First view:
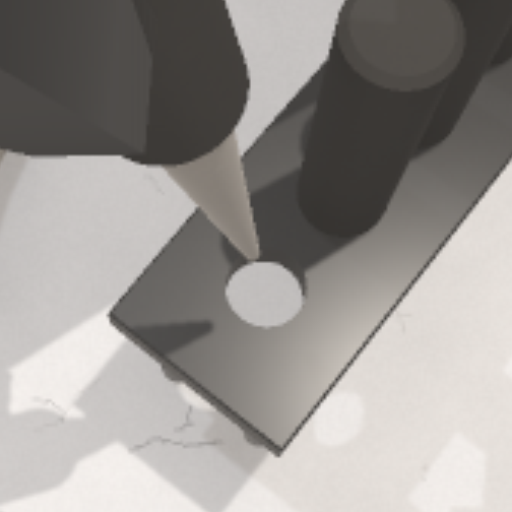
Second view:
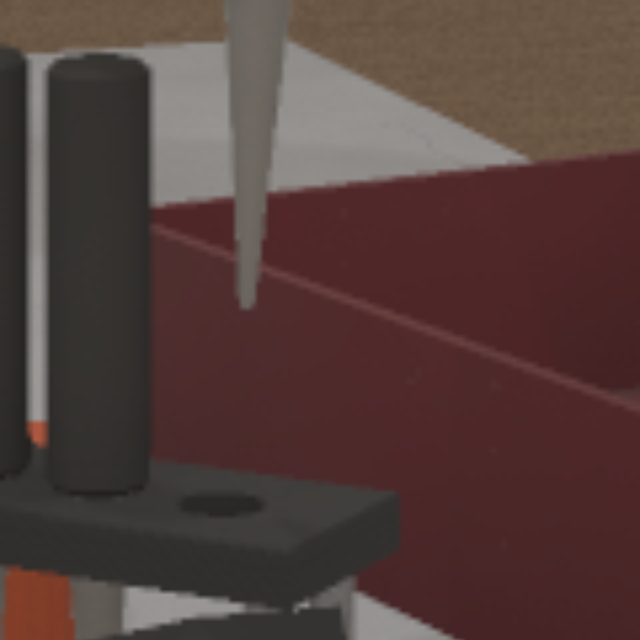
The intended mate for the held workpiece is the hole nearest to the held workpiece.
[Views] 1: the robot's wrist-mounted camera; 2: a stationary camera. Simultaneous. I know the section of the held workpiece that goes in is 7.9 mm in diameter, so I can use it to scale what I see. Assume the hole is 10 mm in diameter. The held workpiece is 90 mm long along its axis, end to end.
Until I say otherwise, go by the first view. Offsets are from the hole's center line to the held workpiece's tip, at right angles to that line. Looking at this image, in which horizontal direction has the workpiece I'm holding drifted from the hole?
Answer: To the left.

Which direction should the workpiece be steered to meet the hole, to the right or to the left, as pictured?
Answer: It should be steered to the right.

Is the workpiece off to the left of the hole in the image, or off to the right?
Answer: It's off to the left.

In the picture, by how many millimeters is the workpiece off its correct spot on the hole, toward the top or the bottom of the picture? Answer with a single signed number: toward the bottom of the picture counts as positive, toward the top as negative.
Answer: +2.2 mm

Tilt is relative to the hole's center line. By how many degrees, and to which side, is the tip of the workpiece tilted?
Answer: 10.4° to the right

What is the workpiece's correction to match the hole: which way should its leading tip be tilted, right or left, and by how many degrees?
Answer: Left, 10.4 degrees
